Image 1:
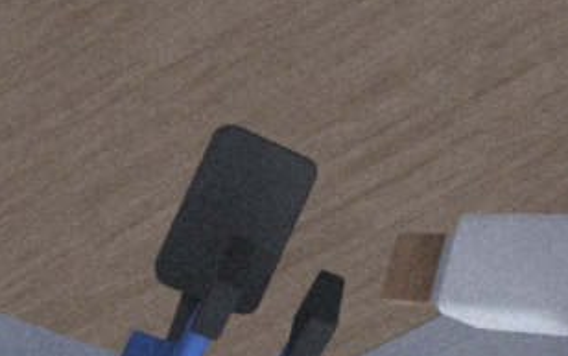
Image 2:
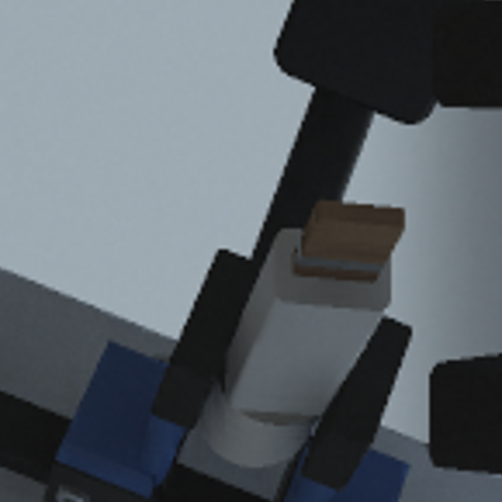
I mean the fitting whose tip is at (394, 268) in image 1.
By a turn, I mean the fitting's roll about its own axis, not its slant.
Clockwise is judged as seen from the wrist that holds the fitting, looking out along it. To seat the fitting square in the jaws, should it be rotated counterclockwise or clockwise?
counterclockwise
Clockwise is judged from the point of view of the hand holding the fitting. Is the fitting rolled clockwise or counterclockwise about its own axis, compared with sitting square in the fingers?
clockwise
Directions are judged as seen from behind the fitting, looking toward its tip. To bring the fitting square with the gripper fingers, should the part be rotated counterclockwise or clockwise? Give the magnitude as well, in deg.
18.9 deg counterclockwise
